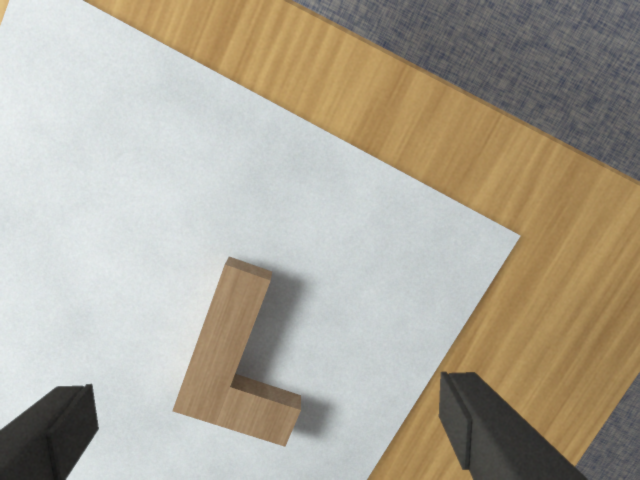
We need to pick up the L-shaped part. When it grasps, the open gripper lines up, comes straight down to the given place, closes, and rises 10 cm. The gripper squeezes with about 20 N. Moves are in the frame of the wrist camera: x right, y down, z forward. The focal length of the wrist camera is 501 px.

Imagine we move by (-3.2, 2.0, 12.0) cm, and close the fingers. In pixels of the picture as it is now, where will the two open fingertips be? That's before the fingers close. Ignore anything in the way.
(142, 364) and (313, 359)

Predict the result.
It's held firmly, and lifts cleanly.
